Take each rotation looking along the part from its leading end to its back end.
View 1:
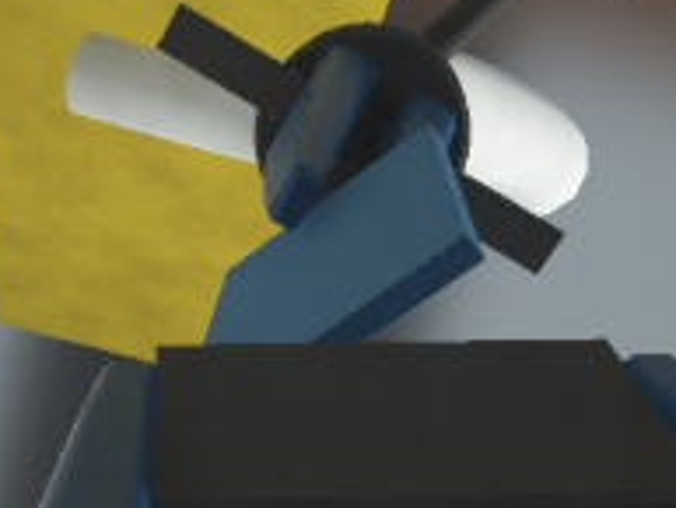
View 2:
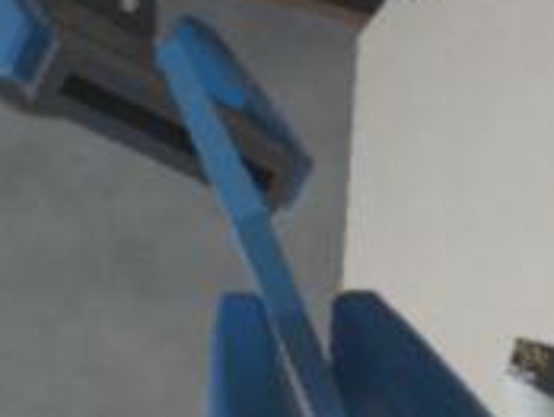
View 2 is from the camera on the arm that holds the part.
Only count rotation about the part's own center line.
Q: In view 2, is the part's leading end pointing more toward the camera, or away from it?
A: away

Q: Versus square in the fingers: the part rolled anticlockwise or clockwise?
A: clockwise
